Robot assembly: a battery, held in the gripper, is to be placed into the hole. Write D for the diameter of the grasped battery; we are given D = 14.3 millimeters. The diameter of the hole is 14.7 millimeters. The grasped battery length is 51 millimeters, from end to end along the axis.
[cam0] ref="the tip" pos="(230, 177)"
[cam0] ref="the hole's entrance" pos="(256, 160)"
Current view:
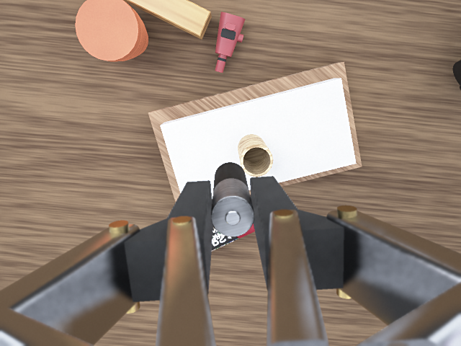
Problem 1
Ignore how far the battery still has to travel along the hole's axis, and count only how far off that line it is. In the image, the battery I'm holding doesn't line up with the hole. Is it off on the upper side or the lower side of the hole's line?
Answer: lower
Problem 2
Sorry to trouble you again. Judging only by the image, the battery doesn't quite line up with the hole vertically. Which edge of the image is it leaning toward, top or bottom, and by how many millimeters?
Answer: Bottom, 1.3 mm
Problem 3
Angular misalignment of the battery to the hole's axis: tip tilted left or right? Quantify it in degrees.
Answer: 0°
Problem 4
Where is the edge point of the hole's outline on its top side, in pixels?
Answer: (257, 147)
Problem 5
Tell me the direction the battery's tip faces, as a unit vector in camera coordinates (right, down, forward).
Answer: [-0.01, -0.24, 0.97]
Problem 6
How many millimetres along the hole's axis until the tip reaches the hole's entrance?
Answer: Can't tell exactly from nearly end-on: about 11 to 32 mm. A look from the side would settle it.
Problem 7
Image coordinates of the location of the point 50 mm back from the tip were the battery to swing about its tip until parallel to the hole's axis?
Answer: (232, 217)
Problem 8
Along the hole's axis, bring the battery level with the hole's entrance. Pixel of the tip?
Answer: (229, 163)
